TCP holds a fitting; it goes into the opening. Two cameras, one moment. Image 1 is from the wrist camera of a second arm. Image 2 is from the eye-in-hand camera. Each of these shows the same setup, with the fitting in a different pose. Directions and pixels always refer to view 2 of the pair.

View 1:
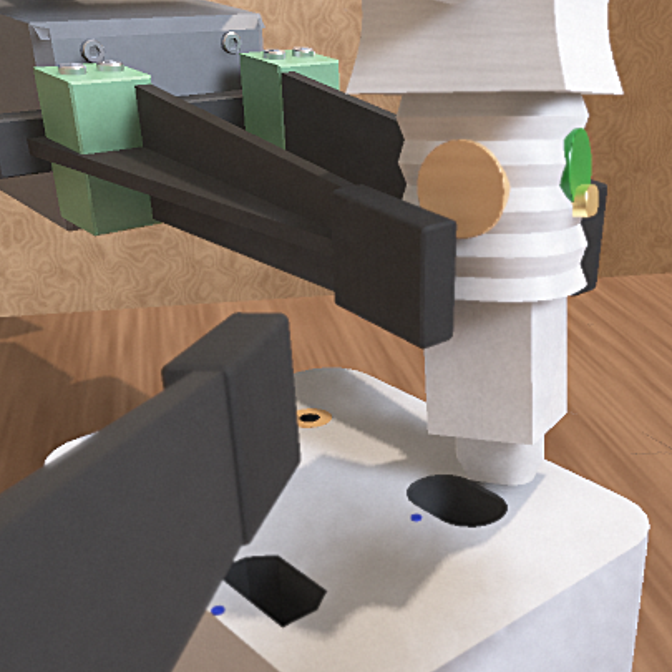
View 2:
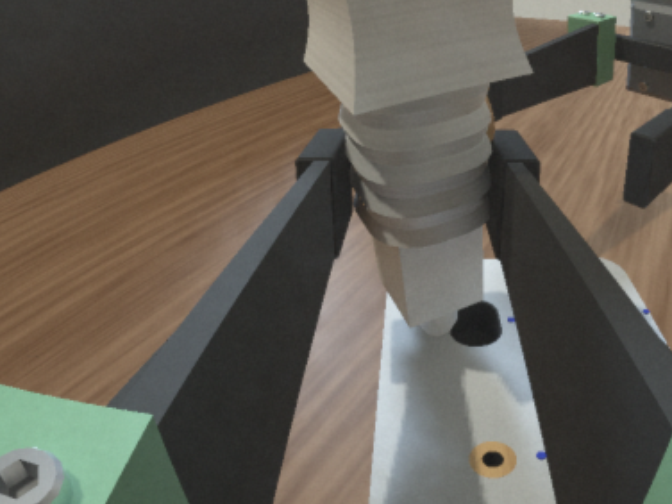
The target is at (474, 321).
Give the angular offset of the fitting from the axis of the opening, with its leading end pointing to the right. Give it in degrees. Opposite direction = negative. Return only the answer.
3.2
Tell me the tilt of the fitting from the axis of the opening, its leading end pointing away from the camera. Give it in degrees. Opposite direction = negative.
8.1
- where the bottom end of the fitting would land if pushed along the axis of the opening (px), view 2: (432, 321)
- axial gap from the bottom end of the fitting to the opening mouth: 1.0 mm

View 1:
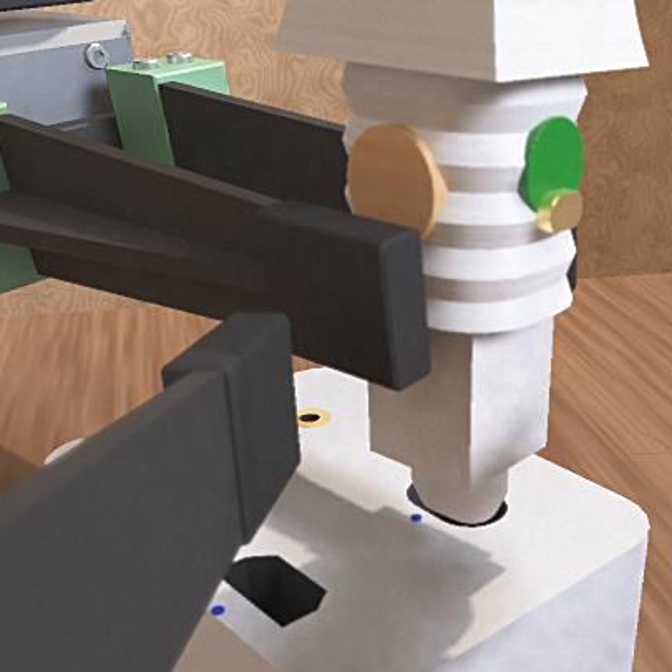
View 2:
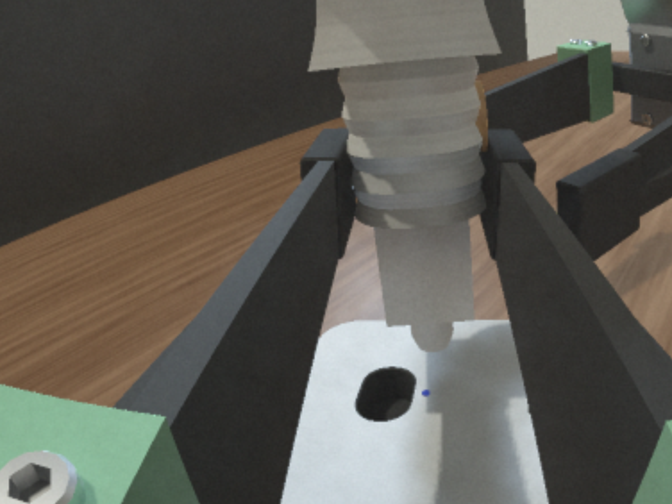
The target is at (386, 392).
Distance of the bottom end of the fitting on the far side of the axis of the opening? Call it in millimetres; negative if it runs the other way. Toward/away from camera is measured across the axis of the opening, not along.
9.2
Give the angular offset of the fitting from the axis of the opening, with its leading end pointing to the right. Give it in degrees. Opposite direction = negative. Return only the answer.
0.0
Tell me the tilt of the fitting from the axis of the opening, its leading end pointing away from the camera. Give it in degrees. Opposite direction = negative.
0.0
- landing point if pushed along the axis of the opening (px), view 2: (435, 363)
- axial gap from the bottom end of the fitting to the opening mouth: 8.4 mm
